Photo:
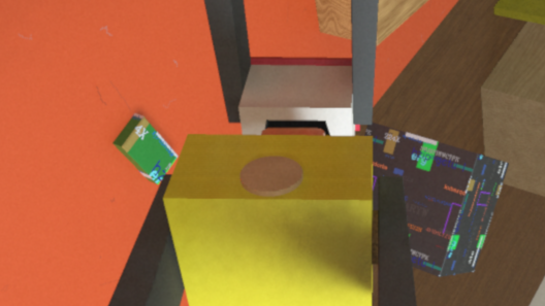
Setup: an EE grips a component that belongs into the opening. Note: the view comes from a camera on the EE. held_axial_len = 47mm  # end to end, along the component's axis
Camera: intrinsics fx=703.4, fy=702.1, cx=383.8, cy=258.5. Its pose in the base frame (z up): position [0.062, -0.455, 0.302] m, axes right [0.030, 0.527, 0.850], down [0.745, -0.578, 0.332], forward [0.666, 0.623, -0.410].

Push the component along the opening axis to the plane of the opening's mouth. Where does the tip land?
[299, 123]
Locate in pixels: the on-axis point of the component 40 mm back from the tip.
[279, 247]
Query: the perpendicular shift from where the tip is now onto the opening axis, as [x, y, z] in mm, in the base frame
[5.4, -0.6, -0.9]
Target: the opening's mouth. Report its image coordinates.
[297, 141]
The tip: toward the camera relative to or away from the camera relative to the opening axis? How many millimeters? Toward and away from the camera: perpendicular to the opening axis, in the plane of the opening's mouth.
toward, 6 mm
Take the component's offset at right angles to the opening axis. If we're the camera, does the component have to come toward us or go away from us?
away from us
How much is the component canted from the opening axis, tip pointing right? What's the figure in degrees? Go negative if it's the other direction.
0
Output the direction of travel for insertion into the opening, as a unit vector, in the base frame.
[0.00, 0.85, -0.53]
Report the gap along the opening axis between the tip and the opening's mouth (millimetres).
11 mm
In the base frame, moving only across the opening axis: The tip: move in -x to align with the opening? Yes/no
no
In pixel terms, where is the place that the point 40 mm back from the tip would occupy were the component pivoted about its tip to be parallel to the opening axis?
[279, 247]
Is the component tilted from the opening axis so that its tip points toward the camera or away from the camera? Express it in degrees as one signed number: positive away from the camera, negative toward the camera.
0
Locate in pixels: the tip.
[295, 146]
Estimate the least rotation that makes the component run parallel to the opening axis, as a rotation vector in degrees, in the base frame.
[0, 0, 0]
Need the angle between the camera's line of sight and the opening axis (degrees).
33°
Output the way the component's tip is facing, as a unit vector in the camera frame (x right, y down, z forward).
[0.00, -0.67, 0.75]
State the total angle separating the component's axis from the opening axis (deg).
0°
